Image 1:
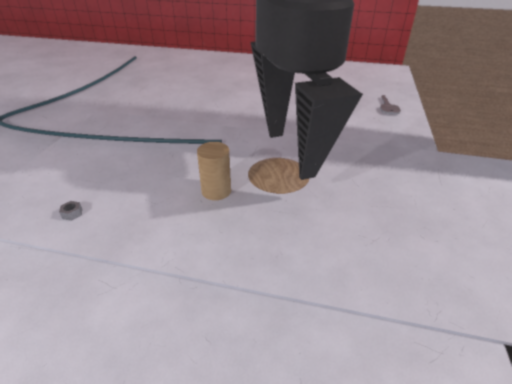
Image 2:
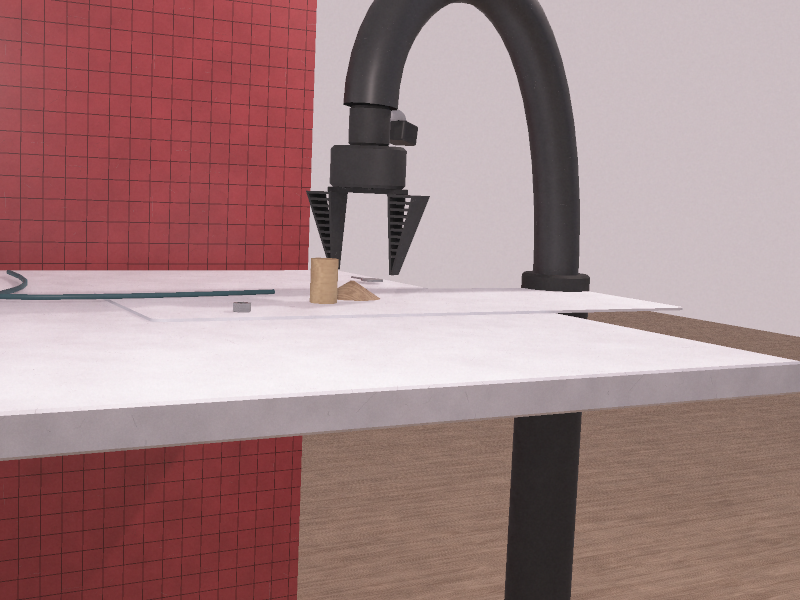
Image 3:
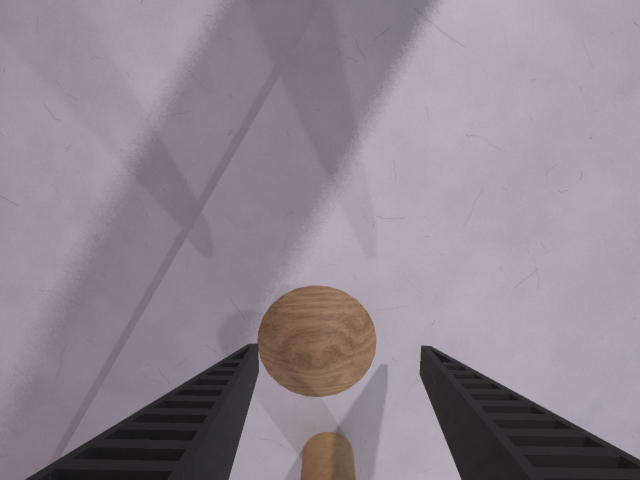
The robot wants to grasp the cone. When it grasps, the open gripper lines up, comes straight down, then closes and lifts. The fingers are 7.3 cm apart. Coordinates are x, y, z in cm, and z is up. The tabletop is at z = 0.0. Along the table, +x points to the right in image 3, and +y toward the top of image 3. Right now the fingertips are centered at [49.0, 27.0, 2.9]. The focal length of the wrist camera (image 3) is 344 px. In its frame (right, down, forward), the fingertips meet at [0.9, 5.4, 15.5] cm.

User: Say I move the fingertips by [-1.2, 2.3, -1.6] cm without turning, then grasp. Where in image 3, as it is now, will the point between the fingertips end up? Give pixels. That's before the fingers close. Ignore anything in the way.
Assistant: [314, 297]

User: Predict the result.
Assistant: The fingers miss it, and close on air.
